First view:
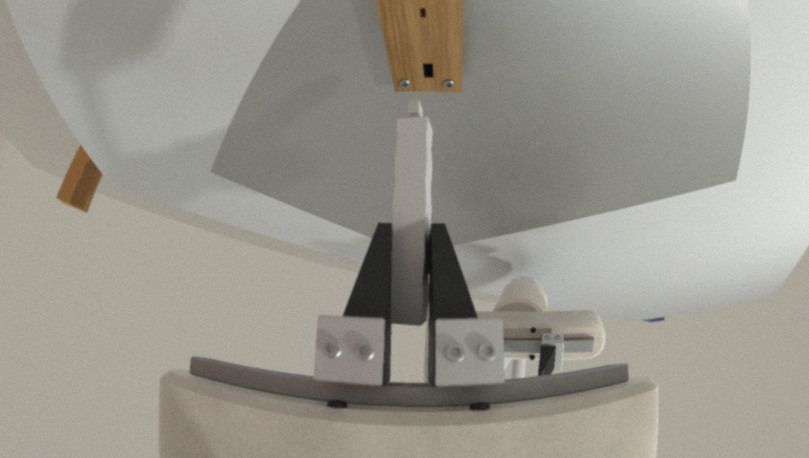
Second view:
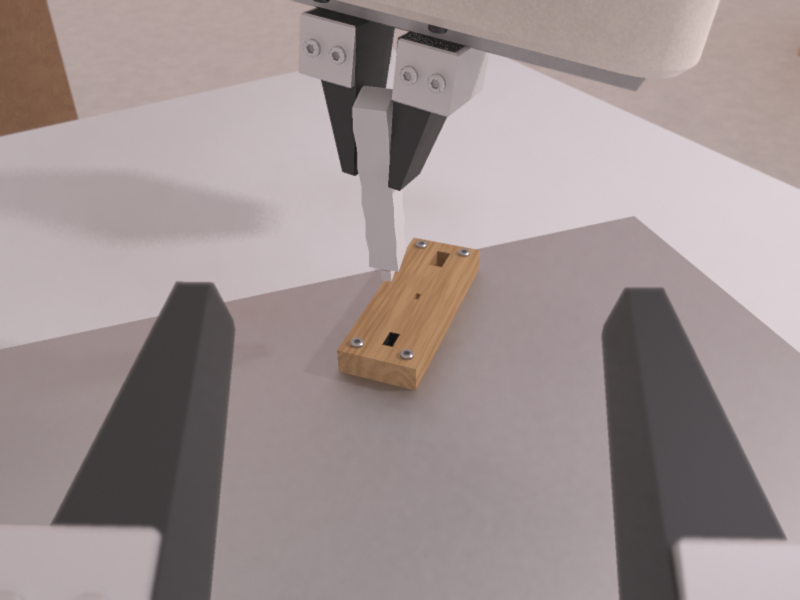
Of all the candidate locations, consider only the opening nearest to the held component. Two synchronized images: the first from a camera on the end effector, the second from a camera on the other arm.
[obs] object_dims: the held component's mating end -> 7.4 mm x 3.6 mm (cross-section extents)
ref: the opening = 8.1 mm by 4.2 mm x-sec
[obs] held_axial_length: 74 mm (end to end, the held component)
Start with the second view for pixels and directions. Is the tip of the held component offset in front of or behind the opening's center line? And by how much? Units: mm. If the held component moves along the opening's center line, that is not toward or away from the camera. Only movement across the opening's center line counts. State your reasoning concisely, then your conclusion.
The second view: tip at [389, 273], opening at [391, 339]
The first view: tip at [415, 104], opening at [428, 70]
Let g be the gap along the axis, d the offset away from the second view's camera, and s the offset to the right in the second view
s ≈ -0.2 mm
In the second view it looks 23.1 mm out along the axis: 0.78 g + 0.63 d = 23.1
In the first view it looks 12.7 mm out along the axis: 0.63 g - 0.67 d - 0.4 s = 12.7
Solving: g = 25.5 mm, d = 5.1 mm
Answer: 5.1 mm behind
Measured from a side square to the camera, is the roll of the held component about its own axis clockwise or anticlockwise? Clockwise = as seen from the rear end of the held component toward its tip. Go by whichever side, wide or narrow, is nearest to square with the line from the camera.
Clockwise
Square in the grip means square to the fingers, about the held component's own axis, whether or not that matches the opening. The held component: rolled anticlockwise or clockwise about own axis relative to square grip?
Anticlockwise
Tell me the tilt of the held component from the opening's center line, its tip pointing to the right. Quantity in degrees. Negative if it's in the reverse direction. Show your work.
Tip at [389, 273]
50 mm back along its center line: [379, 164]
If it were straight, that would be at [386, 141]
The difference has a component of 6.9 px to the left
At about 3.25 px/mm, that's 6.9 / 3.25 = 2.1 mm
Its rear end leans asin(2.1 / 50) = 2° that way, so its tip points to the right
Answer: 2
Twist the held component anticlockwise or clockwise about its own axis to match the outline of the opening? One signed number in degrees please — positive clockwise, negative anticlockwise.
6
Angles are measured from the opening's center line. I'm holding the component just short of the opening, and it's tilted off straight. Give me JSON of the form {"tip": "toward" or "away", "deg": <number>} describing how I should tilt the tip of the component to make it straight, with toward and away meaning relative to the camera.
{"tip": "toward", "deg": 15}
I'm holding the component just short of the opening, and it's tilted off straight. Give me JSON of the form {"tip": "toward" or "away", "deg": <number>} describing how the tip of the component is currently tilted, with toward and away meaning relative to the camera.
{"tip": "away", "deg": 15}
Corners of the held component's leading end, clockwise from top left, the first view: [408, 99], [418, 98], [422, 109], [413, 109]
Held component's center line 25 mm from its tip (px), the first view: [414, 169]
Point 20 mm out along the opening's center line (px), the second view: [390, 295]
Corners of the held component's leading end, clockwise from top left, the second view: [387, 265], [396, 266], [391, 282], [381, 280]
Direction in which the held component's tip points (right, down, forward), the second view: [0.05, 0.63, 0.78]
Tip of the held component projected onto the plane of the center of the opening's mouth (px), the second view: [390, 330]
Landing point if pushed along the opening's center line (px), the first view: [422, 61]
